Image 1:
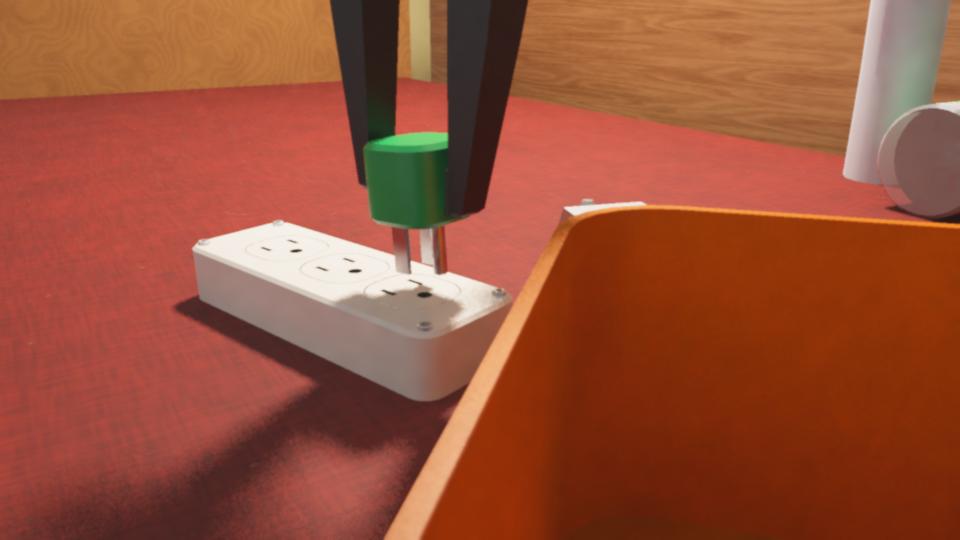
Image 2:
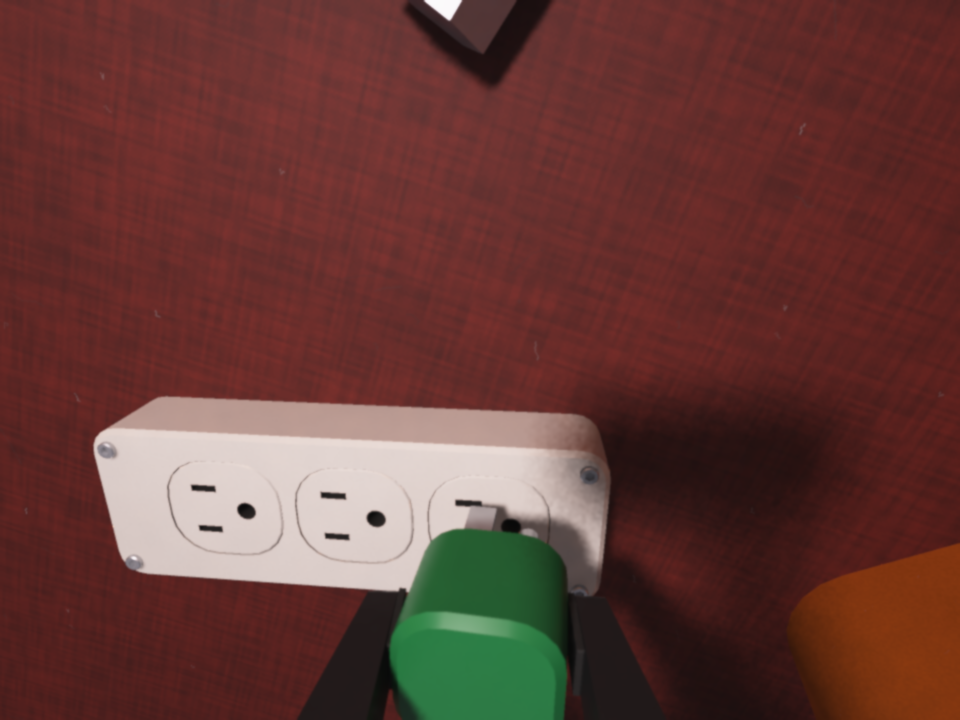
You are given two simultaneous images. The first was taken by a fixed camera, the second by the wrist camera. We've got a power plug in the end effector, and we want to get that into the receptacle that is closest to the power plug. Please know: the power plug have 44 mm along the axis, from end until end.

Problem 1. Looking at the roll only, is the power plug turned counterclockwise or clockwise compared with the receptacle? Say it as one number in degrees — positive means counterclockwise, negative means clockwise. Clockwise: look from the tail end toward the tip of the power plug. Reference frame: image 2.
+0.1
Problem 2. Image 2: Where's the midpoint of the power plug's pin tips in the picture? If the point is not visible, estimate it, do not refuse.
(504, 533)
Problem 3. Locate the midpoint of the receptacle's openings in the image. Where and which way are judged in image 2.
(488, 525)
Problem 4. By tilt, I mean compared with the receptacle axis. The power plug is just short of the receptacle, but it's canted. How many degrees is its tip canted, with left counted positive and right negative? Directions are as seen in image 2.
-4.1°
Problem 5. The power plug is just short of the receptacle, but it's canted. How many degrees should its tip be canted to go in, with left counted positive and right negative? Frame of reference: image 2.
+4.1°
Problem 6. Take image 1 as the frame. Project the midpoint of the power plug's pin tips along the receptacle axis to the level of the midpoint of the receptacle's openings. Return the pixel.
(428, 290)
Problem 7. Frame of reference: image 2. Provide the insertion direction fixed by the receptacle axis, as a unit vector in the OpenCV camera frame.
[0.09, -0.33, 0.94]
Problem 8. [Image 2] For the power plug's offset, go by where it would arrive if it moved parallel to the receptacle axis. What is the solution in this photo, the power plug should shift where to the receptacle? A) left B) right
A
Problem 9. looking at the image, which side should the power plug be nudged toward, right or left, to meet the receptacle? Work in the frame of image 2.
left
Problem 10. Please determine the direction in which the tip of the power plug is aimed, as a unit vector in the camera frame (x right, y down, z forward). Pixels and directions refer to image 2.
[0.16, -0.33, 0.93]
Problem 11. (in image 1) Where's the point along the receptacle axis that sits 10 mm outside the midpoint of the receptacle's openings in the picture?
(411, 263)
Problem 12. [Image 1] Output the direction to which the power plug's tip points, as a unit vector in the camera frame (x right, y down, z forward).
[0.05, 0.95, 0.30]
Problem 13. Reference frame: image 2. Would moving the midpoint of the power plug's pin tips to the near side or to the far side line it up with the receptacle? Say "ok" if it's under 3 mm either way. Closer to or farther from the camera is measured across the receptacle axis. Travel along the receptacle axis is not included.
Far side
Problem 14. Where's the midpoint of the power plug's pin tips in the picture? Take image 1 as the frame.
(428, 271)
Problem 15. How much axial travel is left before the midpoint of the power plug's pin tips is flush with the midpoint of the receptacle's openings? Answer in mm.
7.2 mm
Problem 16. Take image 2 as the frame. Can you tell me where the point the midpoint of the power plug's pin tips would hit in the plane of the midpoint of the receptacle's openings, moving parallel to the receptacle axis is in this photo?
(505, 515)
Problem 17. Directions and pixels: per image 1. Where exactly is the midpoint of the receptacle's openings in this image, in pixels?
(412, 290)
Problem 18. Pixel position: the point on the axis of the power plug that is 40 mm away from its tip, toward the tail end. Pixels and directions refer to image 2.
(478, 674)
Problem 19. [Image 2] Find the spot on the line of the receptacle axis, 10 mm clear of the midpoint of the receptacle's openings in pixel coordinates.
(485, 551)
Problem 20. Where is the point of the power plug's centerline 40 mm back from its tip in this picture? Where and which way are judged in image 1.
(418, 152)
